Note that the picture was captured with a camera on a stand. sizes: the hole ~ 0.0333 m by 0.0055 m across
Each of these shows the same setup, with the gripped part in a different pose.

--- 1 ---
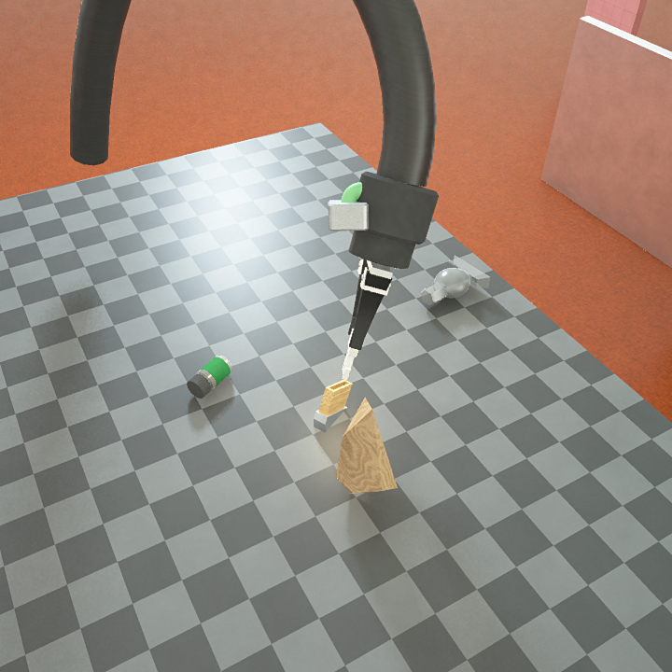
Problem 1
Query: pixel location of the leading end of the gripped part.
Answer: [344, 374]
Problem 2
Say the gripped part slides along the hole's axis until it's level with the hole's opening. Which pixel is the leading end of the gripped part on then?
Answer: [340, 387]

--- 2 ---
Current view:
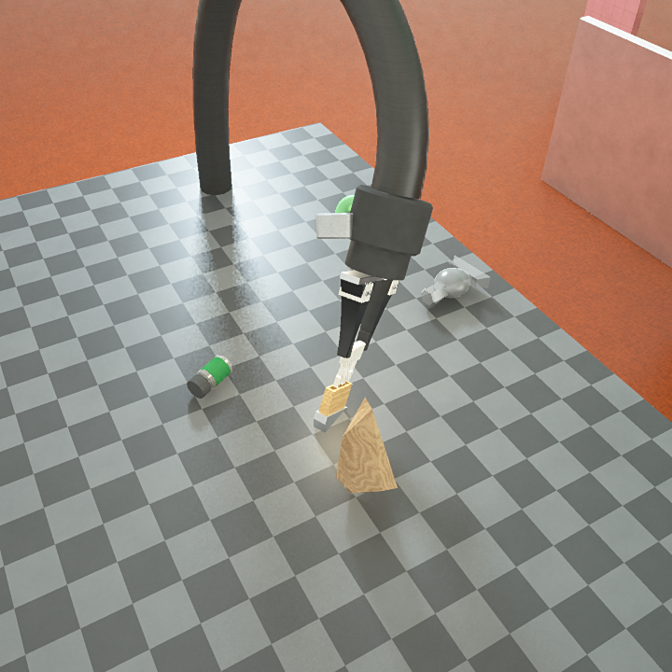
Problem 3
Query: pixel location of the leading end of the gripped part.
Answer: [341, 383]
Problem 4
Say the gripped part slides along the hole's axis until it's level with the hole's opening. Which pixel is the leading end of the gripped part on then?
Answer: [340, 384]

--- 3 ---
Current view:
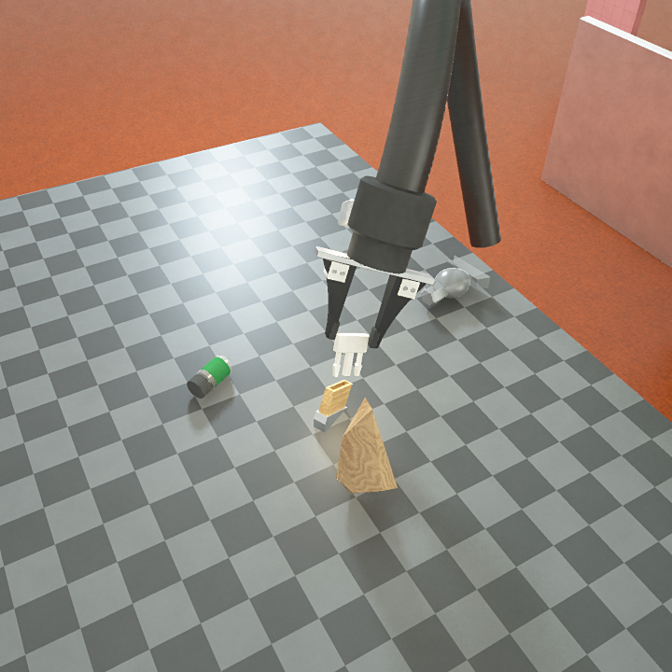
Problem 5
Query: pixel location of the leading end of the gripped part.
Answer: [345, 375]
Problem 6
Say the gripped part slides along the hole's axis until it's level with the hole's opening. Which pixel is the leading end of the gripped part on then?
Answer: [343, 383]

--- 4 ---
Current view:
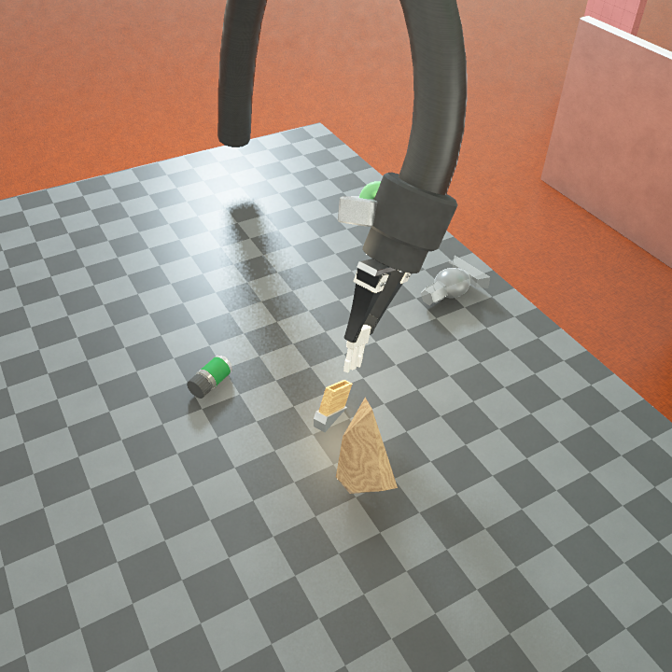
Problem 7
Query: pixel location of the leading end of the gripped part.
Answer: [352, 368]
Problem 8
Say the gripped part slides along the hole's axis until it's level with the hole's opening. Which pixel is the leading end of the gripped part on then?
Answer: [347, 382]

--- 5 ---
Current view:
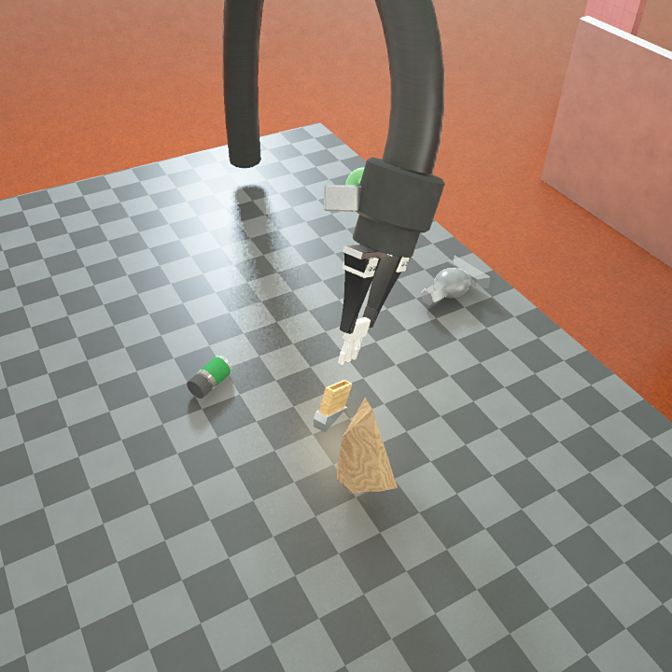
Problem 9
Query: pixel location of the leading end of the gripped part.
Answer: [347, 361]
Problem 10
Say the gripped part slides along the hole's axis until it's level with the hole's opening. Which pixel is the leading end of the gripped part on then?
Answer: [339, 385]
